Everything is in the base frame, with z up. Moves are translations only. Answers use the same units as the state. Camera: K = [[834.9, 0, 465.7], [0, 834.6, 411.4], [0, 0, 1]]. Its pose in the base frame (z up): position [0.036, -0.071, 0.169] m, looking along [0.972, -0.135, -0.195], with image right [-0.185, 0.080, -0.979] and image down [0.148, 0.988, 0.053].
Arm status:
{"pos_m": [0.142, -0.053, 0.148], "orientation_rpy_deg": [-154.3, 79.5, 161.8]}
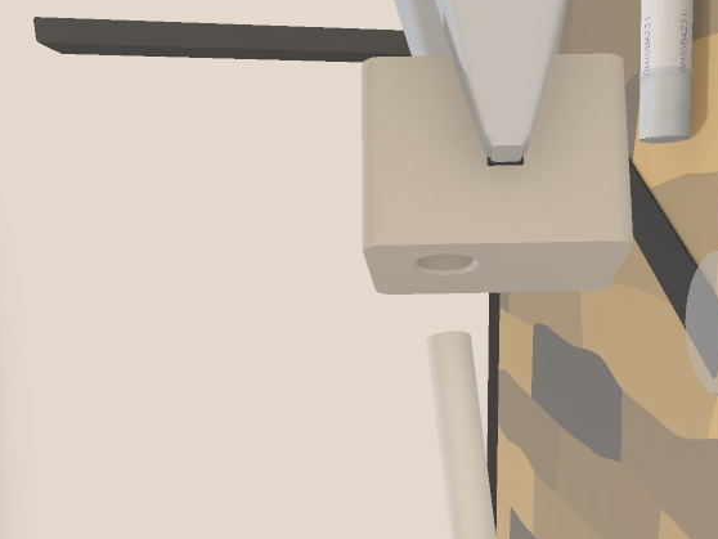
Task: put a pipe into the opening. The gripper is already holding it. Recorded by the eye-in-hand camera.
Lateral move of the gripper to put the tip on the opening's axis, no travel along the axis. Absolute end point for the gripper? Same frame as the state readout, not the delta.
[0.138, -0.053, 0.149]
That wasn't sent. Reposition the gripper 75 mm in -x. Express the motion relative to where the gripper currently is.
[-0.075, 0.000, 0.000]
